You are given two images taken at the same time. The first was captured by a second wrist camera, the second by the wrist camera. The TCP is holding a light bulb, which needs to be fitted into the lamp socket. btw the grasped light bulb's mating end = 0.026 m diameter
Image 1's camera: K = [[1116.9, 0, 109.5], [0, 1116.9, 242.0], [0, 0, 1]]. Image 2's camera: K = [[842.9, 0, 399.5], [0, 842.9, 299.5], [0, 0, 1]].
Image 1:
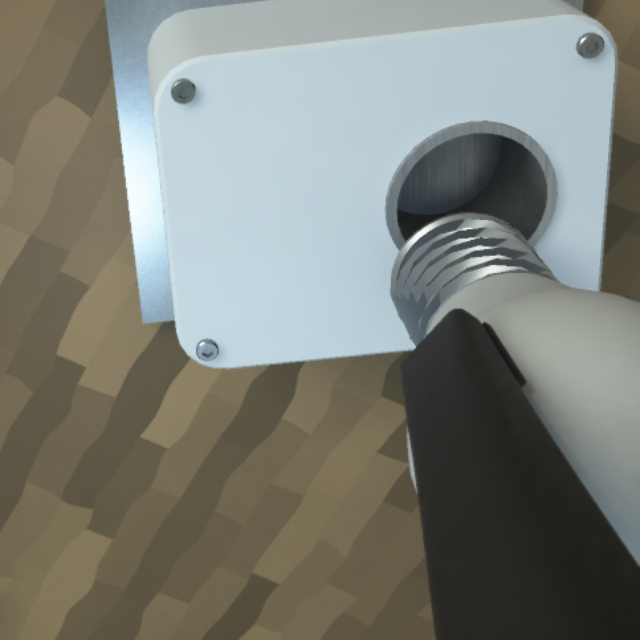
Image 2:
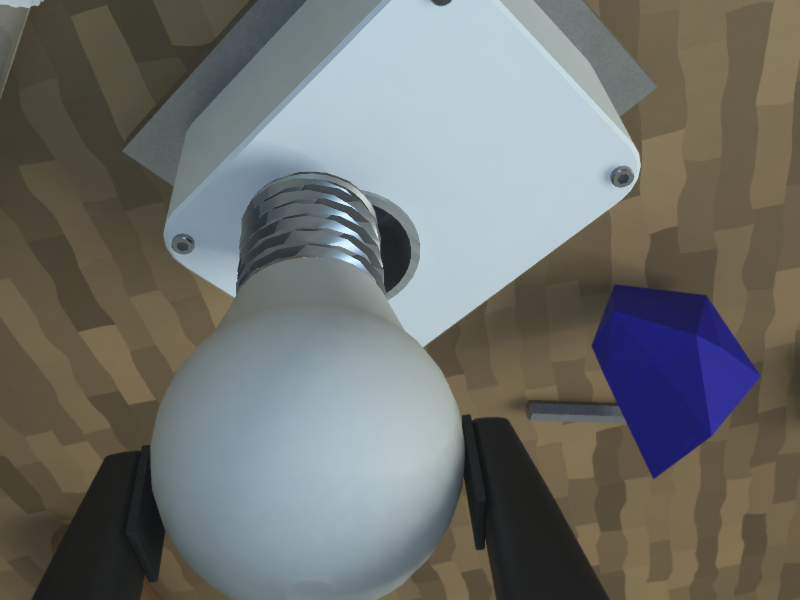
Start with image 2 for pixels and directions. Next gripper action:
Move the light bulb 6 mm right and 10 mm to the far side. Then slide it straight in.
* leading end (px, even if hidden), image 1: [459, 273]
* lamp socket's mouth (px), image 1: [471, 203]
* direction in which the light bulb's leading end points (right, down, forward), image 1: [0.00, -0.42, 0.91]
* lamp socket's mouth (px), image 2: [344, 255]
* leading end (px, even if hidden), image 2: [311, 225]
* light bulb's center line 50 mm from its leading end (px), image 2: [310, 431]
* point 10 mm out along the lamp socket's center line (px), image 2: [346, 287]
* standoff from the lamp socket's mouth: 4 mm
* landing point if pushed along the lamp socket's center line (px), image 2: [311, 213]
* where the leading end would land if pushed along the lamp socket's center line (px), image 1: [453, 264]
